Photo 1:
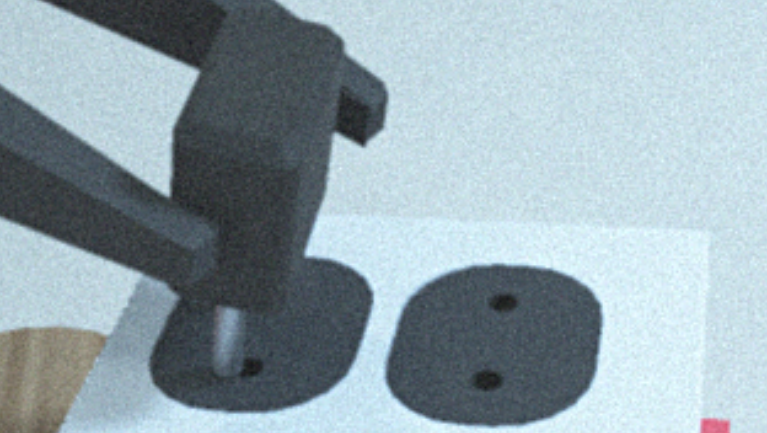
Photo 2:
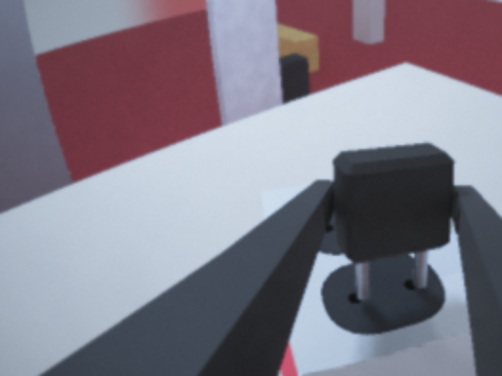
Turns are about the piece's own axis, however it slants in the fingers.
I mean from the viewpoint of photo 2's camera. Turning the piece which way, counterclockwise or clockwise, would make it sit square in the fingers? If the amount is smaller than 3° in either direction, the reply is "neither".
clockwise
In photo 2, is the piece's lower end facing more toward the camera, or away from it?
away
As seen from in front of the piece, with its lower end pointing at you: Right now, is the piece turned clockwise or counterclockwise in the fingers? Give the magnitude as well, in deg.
24° clockwise
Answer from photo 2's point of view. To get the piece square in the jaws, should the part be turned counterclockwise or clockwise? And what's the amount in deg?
24° clockwise
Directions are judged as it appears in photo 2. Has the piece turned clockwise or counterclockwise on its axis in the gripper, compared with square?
counterclockwise
